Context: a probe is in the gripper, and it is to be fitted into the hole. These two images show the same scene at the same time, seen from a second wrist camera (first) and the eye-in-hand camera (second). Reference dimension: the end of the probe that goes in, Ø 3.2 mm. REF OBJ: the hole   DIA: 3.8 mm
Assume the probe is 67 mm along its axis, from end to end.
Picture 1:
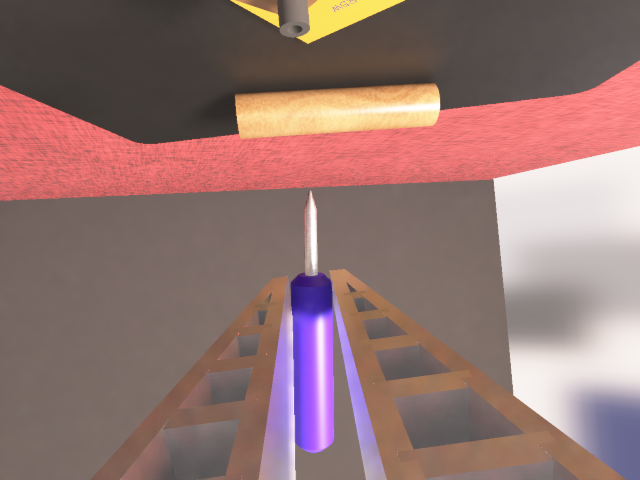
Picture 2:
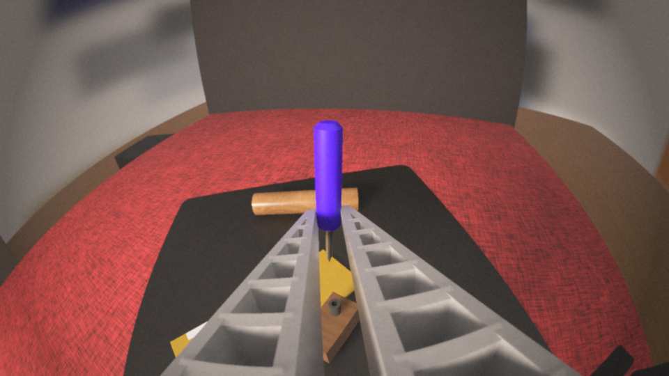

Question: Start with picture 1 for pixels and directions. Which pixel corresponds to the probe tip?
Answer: (310, 190)

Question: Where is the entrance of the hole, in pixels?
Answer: (294, 29)

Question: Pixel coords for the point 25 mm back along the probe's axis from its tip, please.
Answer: (311, 289)

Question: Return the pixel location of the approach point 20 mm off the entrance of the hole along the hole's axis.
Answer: (302, 112)

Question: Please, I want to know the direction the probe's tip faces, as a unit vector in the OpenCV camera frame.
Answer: [-0.01, -0.99, -0.12]

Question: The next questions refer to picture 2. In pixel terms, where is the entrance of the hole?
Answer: (334, 303)

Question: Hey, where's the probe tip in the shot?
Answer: (329, 261)

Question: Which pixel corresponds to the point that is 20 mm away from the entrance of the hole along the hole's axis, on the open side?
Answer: (332, 286)

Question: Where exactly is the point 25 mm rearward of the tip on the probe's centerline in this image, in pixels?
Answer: (328, 220)

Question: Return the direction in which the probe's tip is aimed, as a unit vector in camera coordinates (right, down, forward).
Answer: [-0.01, 0.90, 0.45]

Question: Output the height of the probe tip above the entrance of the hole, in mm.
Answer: 38.3

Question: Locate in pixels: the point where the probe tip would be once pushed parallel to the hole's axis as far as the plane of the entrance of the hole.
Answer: (334, 299)

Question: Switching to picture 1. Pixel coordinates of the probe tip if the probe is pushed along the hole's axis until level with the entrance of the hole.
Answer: (295, 35)

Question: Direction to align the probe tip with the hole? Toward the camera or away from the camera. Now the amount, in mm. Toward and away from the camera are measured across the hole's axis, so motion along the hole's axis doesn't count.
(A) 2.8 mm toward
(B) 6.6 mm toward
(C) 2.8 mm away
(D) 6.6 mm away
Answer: A

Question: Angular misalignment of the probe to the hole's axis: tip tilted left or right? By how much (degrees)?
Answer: 5° right

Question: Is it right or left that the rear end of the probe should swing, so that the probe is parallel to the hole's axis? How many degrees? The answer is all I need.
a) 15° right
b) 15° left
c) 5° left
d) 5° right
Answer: d

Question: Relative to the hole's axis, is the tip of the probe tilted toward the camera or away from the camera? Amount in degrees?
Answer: 7° toward

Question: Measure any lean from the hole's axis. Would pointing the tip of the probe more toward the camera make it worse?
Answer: Yes

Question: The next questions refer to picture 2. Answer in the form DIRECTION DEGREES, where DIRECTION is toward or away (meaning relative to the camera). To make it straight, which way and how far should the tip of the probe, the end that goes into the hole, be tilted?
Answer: away 7
